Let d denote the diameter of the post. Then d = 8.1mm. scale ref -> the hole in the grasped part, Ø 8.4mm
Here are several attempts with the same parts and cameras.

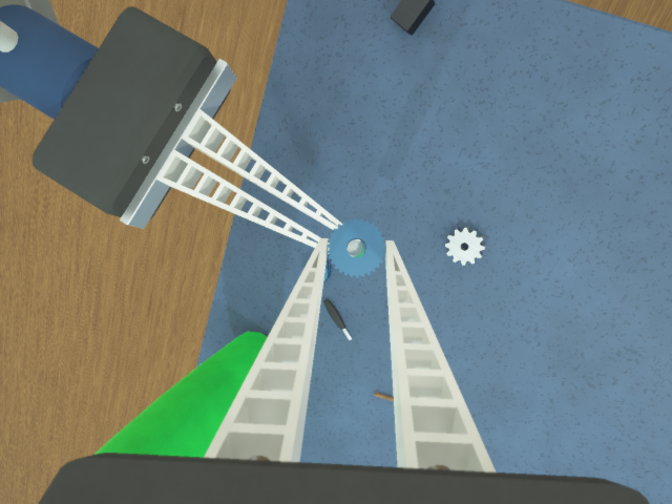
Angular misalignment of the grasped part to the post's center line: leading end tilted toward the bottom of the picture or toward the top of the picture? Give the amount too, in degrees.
0°
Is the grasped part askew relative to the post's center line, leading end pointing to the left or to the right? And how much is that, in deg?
Right, 1°
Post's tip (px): (354, 247)
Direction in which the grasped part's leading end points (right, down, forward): [0.03, 0.01, 1.00]

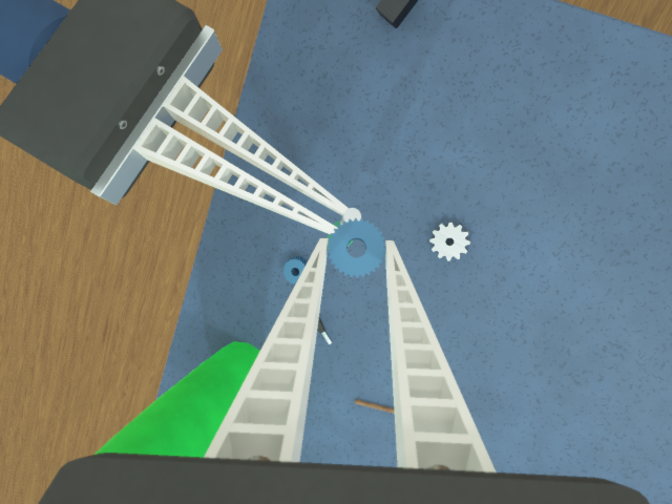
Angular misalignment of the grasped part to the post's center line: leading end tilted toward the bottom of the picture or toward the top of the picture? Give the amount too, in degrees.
Up, 4°
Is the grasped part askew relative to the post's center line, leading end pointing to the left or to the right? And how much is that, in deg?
Right, 6°
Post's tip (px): (352, 216)
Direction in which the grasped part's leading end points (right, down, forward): [0.03, 0.01, 1.00]

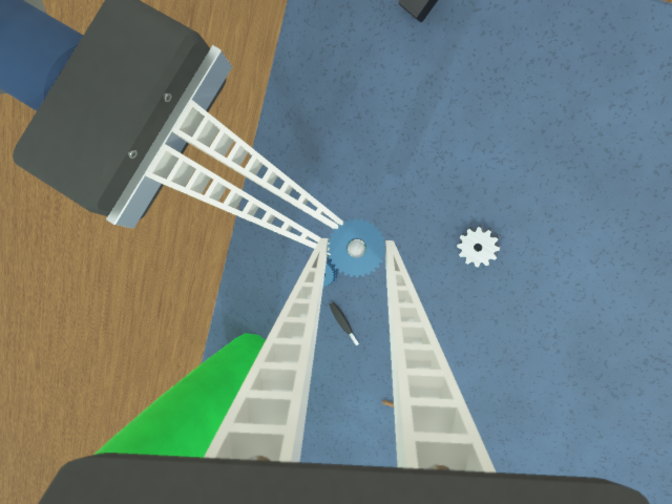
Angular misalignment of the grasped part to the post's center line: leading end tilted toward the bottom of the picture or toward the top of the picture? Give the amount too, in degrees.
0°
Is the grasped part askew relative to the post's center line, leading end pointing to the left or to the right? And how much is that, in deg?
0°
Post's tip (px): (356, 248)
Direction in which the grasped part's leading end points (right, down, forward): [0.03, 0.01, 1.00]

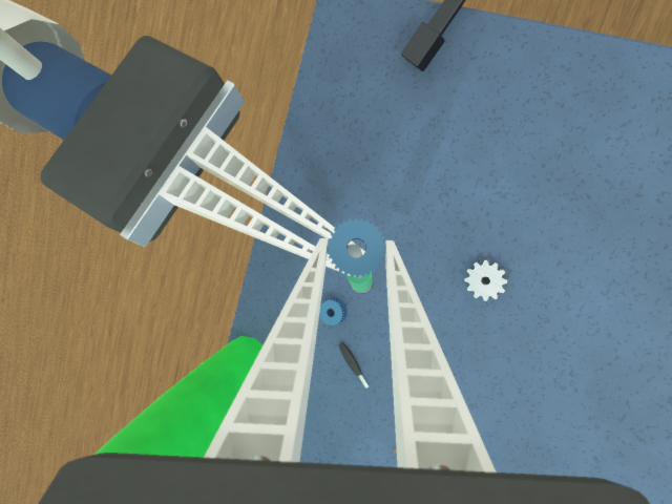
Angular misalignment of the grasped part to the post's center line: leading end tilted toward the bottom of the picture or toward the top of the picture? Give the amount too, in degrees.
Up, 9°
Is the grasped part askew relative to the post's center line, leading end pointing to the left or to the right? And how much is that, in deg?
Left, 3°
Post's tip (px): (353, 252)
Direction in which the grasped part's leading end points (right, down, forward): [0.03, 0.01, 1.00]

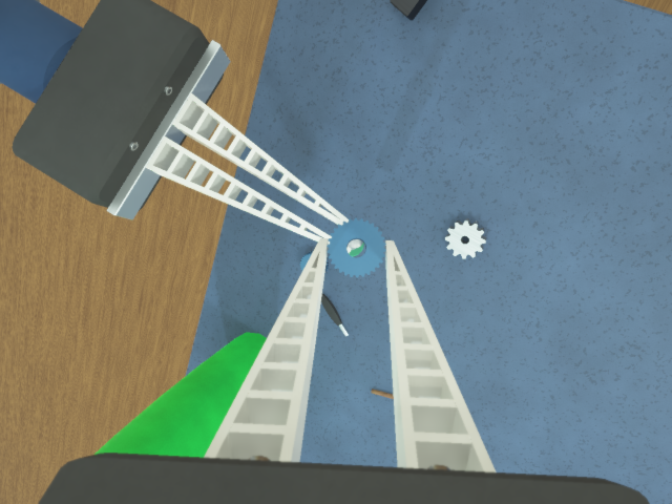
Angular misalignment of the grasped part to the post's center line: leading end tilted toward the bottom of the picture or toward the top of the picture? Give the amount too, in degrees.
Down, 1°
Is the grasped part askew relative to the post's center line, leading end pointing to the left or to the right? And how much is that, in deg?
Right, 2°
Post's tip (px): (355, 239)
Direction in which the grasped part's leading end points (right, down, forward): [0.03, 0.01, 1.00]

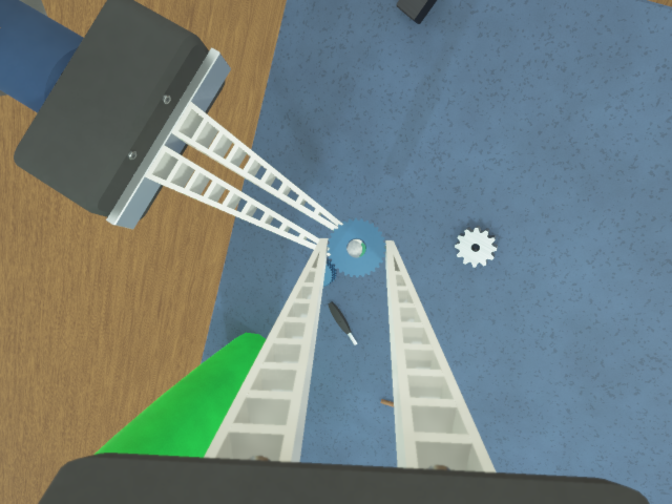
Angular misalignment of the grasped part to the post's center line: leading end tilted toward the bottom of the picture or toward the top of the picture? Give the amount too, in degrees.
0°
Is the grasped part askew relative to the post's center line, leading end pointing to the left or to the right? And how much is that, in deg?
0°
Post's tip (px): (353, 249)
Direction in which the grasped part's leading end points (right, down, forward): [0.03, 0.01, 1.00]

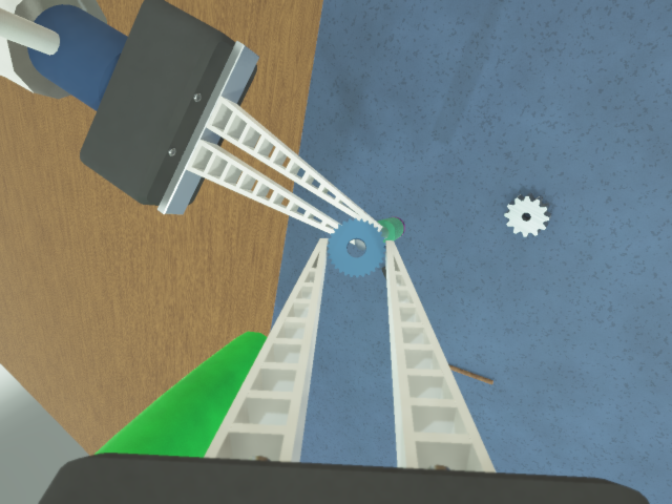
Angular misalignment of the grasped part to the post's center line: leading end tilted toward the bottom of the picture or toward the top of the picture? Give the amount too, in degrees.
Down, 8°
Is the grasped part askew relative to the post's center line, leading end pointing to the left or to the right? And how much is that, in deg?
Left, 12°
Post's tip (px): (362, 241)
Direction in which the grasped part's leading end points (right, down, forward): [0.03, 0.01, 1.00]

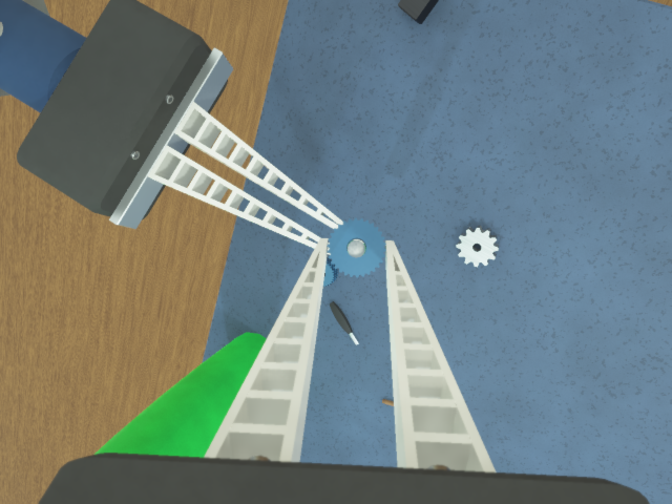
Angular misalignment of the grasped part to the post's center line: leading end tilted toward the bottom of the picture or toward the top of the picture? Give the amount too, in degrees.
0°
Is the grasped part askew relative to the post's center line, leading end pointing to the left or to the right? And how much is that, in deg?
0°
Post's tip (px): (356, 248)
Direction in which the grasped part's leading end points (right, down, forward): [0.03, 0.02, 1.00]
